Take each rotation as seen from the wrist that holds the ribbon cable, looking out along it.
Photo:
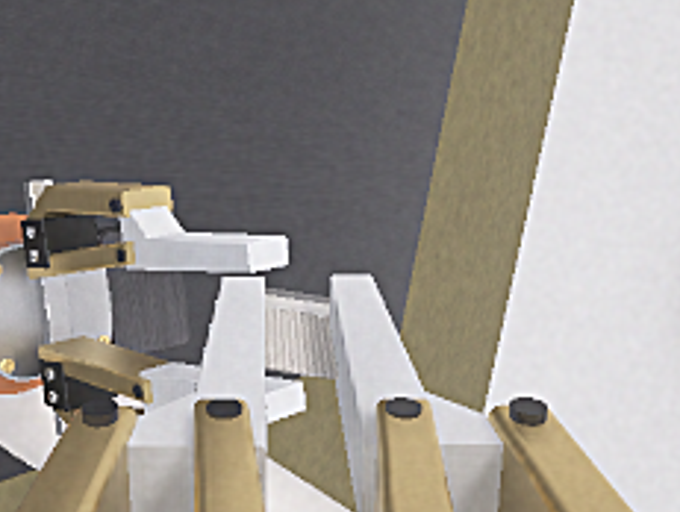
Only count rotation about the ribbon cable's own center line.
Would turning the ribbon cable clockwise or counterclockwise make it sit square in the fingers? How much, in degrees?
10 degrees counterclockwise
